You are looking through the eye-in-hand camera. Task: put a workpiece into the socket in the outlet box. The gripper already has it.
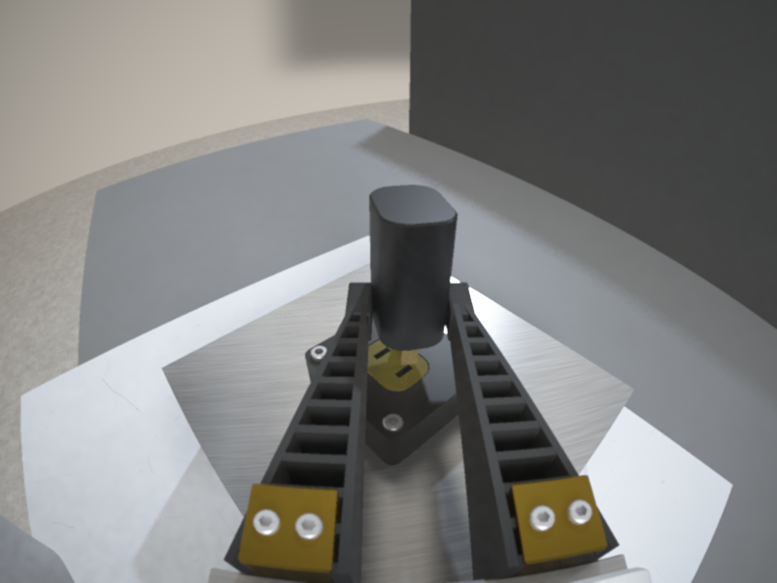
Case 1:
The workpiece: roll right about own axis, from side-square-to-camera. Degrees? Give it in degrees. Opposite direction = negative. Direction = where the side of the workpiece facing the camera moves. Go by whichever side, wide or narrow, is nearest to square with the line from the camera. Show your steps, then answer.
Across its bottom, its midline runs from x=397, y=353 to x=412, y=351
Square to the camera, that would run from x=397, y=351 to x=412, y=352
So it's rolled about 16° right
So: 16
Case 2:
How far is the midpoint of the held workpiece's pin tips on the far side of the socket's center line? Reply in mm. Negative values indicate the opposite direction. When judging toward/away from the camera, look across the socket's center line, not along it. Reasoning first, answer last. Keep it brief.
Bottom at x=404, y=352, socket at x=392, y=362
Gap along the axis ≈ 0.5 mm
Pushed straight in, it lands at x=404, y=353
Its miss has a component of 9.3 px farther from the camera
Scale that way ≈ 1.86 px/mm
Offset = 9.3 / 1.86 = 5.0 mm
So: 5.0
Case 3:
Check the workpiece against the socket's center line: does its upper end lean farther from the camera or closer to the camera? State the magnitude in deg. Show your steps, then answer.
Bottom at x=404, y=352
50 mm back along its center line: x=410, y=239
If it were straight, that would be at x=408, y=243
The difference has a component of 3.7 px farther from the camera
At about 1.59 px/mm, that's 3.7 / 1.59 = 2.3 mm
Its upper end leans asin(2.3 / 50) = 3° that way, so its bottom points closer to the camera
So: farther, 3°
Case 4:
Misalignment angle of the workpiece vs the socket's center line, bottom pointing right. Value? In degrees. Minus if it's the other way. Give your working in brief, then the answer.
Bottom at x=404, y=352
50 mm back along its center line: x=410, y=239
If it were straight, that would be at x=408, y=243
The difference has a component of 1.1 px right
At about 3.11 px/mm, that's 1.1 / 3.11 = 0.4 mm
Its upper end leans asin(0.4 / 50) = 0° that way
So: 0
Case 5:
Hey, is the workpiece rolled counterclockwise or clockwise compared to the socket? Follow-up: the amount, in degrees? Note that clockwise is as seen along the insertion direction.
clockwise, 30°
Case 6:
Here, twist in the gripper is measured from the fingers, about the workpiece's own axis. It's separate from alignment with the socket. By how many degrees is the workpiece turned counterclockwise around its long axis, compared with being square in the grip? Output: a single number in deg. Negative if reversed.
12
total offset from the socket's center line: 6.8 mm
